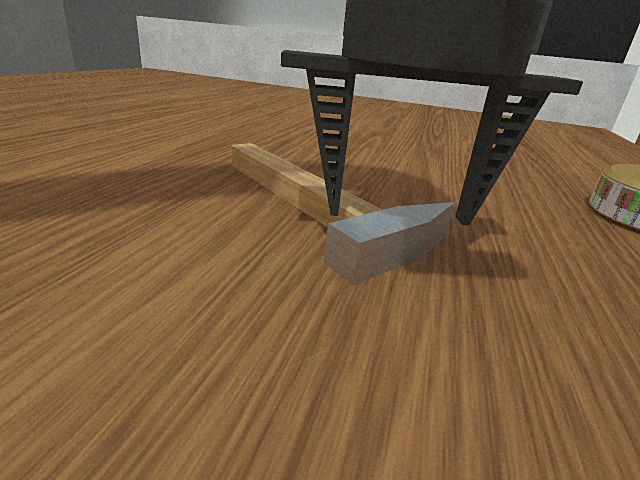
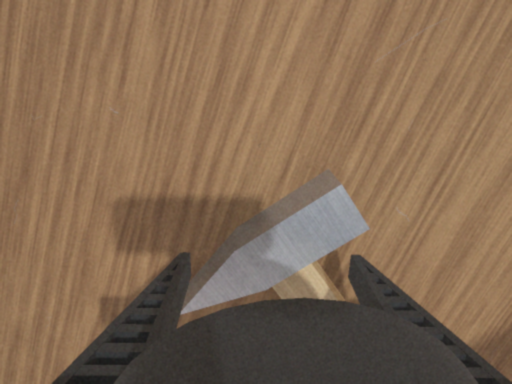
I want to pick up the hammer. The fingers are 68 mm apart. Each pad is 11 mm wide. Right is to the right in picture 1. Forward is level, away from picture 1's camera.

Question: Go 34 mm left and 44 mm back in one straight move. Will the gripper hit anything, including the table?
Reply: No
